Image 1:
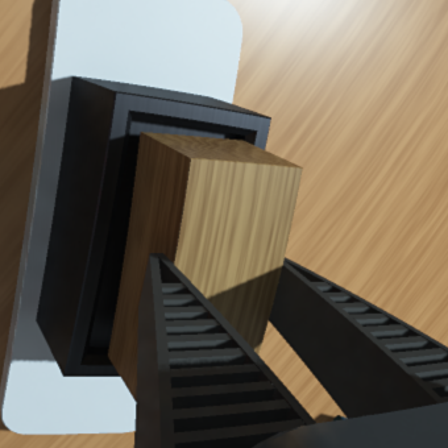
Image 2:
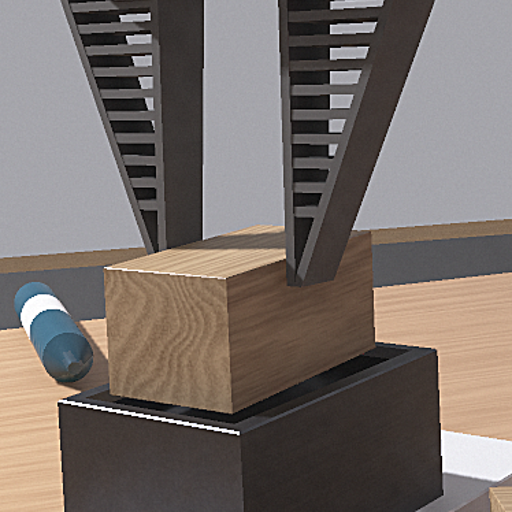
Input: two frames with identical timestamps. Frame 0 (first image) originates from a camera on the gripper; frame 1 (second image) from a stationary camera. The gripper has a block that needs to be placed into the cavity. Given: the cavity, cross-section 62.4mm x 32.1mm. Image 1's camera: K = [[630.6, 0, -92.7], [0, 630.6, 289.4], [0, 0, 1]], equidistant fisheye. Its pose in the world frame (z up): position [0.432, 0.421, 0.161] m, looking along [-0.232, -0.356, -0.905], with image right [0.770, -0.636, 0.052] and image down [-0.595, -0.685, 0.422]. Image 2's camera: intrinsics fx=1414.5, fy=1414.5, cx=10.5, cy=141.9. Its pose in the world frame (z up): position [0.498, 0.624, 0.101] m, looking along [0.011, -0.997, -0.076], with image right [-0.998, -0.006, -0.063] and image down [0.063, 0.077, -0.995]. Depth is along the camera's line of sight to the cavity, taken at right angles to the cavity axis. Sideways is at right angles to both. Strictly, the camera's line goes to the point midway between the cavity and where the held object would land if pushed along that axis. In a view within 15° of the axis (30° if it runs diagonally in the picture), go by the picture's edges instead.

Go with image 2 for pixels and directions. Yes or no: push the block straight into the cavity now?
No. Roll the block 3° clockwise, as seen from its rear end. Then guide it straight in.
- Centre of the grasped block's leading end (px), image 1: [176, 251]
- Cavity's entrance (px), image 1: [170, 251]
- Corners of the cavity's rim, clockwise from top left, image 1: [135, 119], [249, 137], [194, 359], [88, 358]
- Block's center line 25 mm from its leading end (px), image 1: [222, 294]
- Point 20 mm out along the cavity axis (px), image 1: [207, 284]
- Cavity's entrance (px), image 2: [254, 373]
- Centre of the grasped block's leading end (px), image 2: [248, 370]
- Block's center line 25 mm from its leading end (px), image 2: [243, 252]
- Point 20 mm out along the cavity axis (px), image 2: [249, 278]
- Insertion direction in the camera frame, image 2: [0.06, 1.00, 0.08]
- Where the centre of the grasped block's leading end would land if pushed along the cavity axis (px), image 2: [248, 372]
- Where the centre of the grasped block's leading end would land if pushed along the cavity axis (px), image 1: [175, 250]
